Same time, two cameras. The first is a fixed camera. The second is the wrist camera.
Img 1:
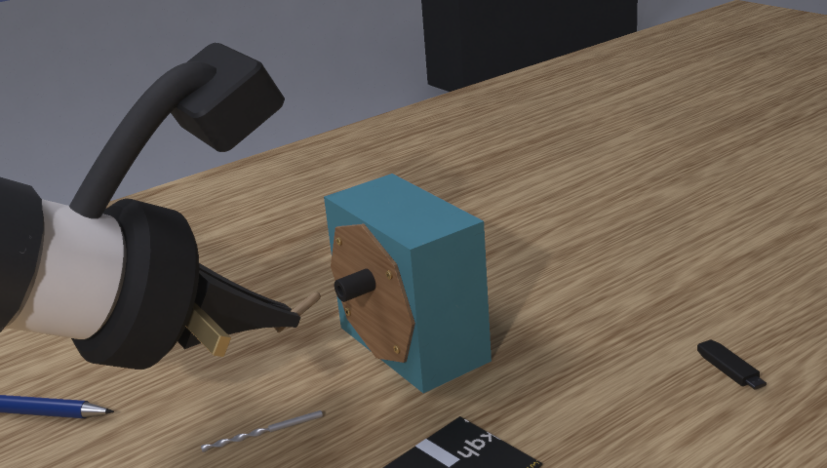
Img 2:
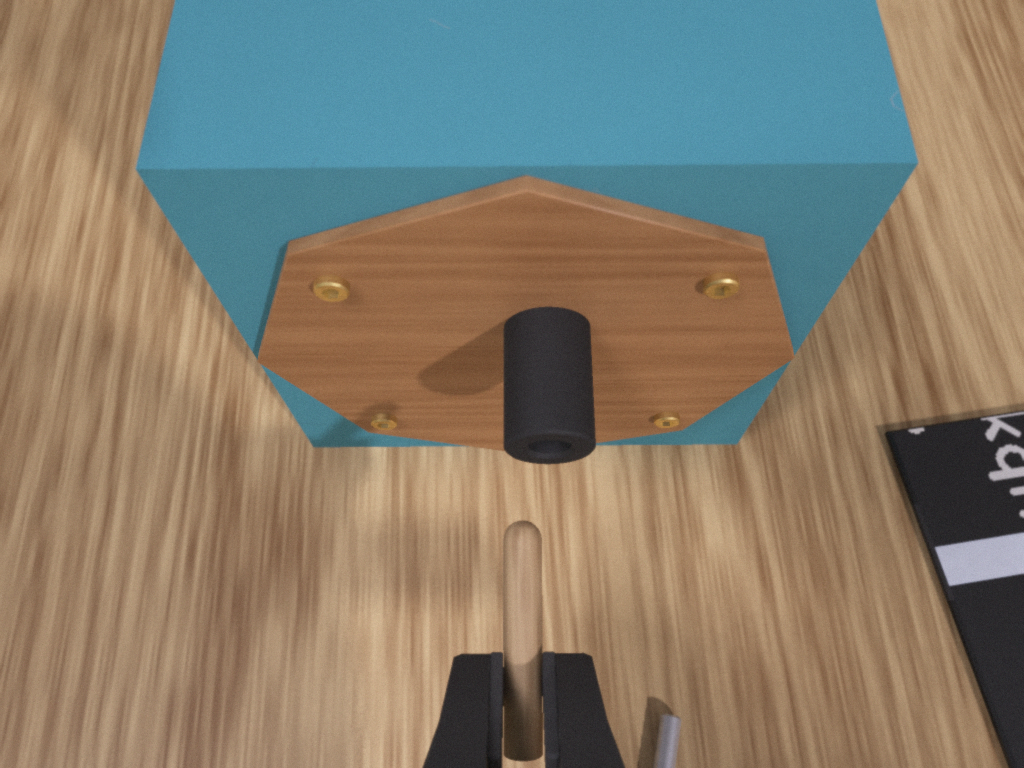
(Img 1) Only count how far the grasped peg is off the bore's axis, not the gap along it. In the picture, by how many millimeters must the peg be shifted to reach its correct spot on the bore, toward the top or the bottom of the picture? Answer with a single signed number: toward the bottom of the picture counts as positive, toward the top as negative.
+2.8 mm

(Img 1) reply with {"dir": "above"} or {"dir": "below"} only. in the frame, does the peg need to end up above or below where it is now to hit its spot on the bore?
{"dir": "below"}

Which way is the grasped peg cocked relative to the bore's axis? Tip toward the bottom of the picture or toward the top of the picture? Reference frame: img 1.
up

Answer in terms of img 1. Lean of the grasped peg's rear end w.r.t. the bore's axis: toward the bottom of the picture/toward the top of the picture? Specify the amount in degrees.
18 degrees down

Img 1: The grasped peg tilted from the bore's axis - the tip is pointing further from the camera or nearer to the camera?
nearer

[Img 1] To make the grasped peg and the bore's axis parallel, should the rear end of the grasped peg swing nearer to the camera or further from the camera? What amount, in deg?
12 degrees nearer

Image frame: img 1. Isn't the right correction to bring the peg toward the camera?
Yes
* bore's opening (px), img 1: [339, 291]
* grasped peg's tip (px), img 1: [319, 293]
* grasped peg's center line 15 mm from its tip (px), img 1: [297, 311]
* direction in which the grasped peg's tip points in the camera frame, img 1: [0.74, -0.61, 0.28]
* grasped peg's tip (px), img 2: [522, 520]
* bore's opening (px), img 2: [549, 449]
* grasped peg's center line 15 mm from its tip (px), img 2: [522, 638]
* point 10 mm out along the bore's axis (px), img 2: [551, 521]
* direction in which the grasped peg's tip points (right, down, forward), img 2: [0.00, -1.00, 0.06]
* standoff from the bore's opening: 1.01 cm
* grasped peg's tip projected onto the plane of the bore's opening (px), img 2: [521, 447]
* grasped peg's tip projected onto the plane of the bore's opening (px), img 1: [336, 287]

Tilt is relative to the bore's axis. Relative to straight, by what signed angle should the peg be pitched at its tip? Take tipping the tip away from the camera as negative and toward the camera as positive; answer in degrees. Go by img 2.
-22°

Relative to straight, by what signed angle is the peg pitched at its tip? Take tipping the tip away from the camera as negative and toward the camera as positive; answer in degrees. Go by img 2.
+22°
